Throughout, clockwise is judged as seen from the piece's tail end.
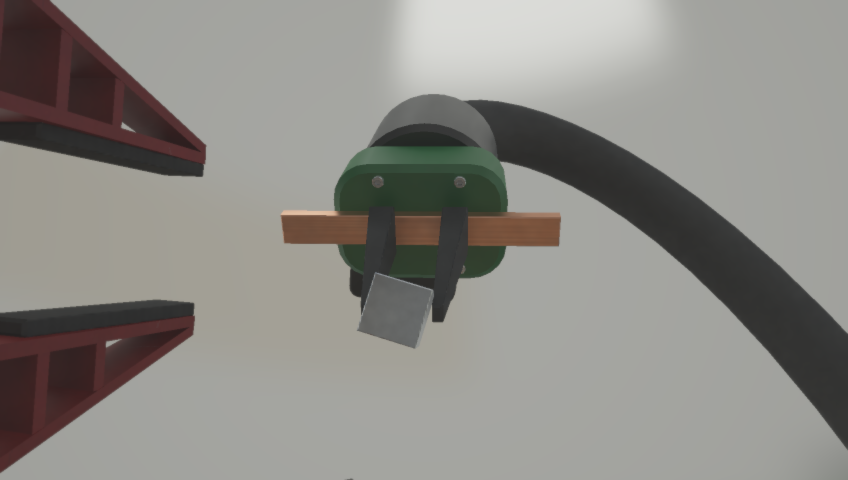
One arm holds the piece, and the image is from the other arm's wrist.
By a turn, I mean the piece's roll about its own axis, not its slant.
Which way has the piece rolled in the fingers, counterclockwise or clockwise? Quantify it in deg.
16° counterclockwise
